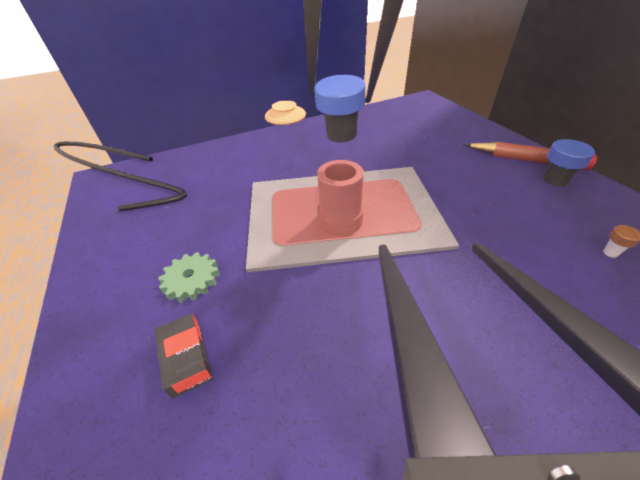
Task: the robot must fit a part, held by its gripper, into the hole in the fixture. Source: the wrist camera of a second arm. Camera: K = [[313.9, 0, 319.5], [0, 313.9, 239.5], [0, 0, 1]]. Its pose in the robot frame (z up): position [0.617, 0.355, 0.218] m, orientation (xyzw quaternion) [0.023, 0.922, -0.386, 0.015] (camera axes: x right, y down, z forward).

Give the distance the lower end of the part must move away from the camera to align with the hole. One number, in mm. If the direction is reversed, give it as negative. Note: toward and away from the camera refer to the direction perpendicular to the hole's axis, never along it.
-11
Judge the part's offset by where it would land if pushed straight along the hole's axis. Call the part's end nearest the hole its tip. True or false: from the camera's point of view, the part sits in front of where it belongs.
False
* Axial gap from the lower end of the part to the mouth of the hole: 30 mm
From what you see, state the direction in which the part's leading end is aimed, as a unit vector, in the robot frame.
[-0.05, -0.06, -1.00]
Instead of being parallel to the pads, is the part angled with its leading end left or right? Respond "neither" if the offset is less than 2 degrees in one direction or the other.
Right
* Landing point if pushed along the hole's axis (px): [341, 165]
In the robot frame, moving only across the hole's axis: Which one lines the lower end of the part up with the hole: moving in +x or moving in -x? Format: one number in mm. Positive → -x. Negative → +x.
-2
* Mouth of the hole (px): [340, 171]
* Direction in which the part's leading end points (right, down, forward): [0.09, 0.66, 0.74]
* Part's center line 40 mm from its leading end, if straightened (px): [342, 84]
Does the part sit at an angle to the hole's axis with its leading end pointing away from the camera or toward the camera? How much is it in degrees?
Away, 4 degrees
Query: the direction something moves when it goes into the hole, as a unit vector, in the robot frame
[0.00, 0.00, -1.00]
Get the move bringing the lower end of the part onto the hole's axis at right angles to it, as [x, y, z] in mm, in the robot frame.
[2.1, 10.9, 0.0]
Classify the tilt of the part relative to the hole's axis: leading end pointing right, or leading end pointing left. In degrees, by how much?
Right, 2 degrees
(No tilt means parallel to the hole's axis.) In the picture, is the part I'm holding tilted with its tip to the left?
No
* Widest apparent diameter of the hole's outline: 32 px
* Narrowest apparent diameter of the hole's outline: 18 px
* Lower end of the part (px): [341, 134]
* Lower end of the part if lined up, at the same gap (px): [340, 140]
